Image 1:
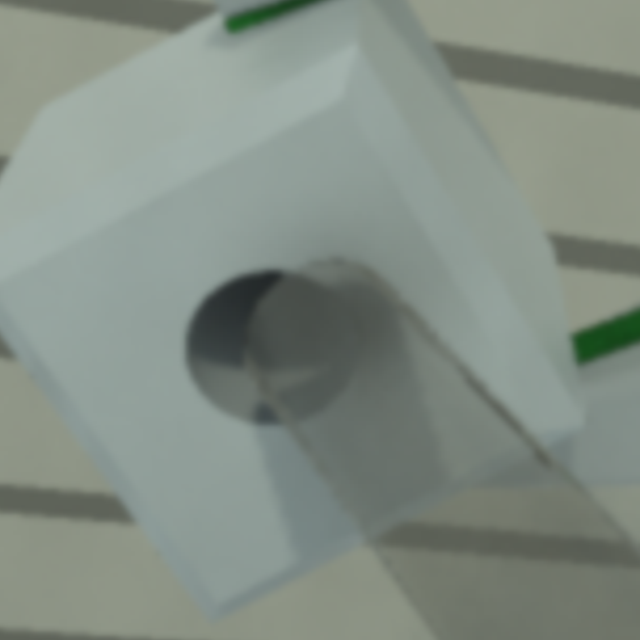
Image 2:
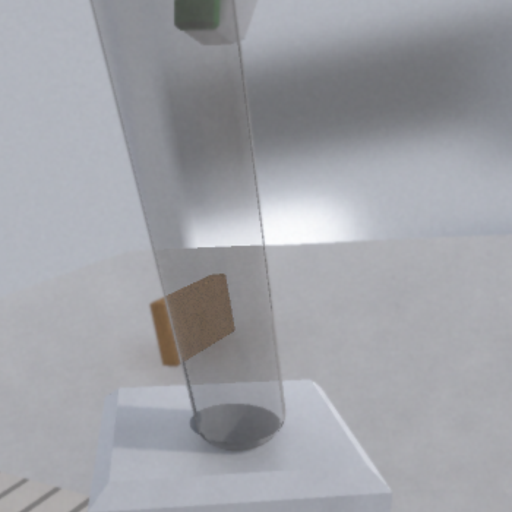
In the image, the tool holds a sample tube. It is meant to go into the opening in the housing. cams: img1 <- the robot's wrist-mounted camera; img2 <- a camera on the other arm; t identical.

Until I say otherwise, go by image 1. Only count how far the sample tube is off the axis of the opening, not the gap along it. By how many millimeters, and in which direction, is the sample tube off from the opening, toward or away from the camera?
2.9 mm toward the camera
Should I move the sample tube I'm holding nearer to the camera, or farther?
I should move it farther.
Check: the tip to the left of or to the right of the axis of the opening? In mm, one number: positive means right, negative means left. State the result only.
3.2
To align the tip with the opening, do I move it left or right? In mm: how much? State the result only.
3.2 mm left
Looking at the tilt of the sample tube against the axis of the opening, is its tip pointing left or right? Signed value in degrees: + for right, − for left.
-21
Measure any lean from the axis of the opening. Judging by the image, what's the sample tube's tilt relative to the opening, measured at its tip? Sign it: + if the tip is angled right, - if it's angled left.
-21°
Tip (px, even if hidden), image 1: (319, 330)
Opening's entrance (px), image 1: (272, 348)
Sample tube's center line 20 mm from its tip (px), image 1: (421, 453)
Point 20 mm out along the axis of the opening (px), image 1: (250, 483)
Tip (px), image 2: (241, 420)
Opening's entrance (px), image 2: (235, 421)
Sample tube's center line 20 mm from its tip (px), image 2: (218, 296)
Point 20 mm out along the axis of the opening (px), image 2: (235, 281)
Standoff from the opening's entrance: 2.1 mm
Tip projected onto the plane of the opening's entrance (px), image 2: (241, 435)
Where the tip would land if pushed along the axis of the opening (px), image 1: (321, 318)
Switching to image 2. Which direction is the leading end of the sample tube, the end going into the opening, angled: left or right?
right
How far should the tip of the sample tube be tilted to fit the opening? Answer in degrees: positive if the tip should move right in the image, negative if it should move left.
-8°
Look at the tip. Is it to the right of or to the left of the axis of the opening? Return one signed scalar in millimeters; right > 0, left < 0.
0.9
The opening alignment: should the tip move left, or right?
Left
